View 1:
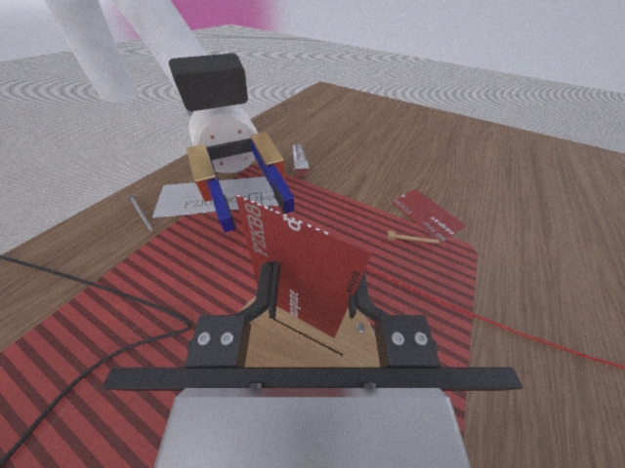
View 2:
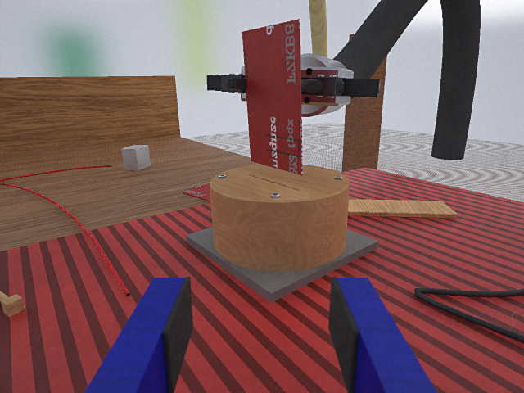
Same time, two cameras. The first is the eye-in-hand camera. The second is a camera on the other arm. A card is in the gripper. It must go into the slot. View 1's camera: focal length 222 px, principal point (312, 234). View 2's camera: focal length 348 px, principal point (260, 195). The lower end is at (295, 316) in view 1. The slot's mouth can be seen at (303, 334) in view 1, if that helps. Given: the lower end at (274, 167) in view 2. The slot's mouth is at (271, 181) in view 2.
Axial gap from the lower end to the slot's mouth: 12 mm
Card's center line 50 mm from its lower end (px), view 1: (296, 275)
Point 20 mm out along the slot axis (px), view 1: (304, 324)
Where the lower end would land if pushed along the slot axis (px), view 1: (296, 322)
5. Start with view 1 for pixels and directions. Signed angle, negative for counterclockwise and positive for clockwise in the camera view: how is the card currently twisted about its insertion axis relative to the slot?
2°
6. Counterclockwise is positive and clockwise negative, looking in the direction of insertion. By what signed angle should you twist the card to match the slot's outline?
+2°
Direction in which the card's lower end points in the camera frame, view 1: [-0.06, 0.66, 0.75]
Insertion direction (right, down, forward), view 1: [-0.04, 0.64, 0.77]
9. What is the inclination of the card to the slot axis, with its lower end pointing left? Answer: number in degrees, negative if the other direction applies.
+1
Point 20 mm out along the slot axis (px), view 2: (271, 153)
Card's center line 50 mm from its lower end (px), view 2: (271, 89)
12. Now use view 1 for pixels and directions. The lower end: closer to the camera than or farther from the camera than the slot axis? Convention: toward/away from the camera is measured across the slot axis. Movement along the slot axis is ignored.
Farther
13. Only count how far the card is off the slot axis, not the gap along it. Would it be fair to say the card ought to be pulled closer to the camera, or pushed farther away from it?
pulled
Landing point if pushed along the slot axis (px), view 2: (274, 185)
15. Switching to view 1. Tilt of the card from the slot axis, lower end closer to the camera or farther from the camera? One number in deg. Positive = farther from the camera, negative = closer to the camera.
-2
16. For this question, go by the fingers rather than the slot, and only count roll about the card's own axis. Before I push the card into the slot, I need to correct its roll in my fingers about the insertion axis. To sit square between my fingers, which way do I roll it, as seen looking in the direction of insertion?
Counterclockwise
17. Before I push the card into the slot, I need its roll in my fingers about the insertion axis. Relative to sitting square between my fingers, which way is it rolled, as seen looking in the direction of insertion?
Clockwise
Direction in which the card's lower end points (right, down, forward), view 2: [0.06, 0.94, 0.33]
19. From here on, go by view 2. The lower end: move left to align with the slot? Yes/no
Yes
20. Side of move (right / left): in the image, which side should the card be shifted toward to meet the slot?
Left
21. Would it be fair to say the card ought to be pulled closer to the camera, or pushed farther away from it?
pushed
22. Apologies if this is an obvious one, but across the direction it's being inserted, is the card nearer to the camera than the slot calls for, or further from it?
nearer
